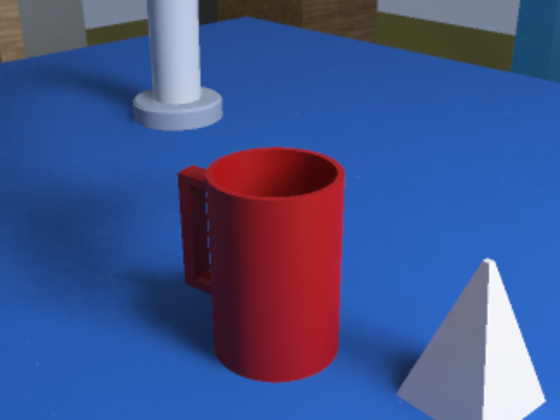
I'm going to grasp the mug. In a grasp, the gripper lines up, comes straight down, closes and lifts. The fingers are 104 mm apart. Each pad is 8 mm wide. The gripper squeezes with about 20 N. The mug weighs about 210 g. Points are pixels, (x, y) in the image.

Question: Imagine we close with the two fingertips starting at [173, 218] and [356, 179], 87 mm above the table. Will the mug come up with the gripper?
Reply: Yes
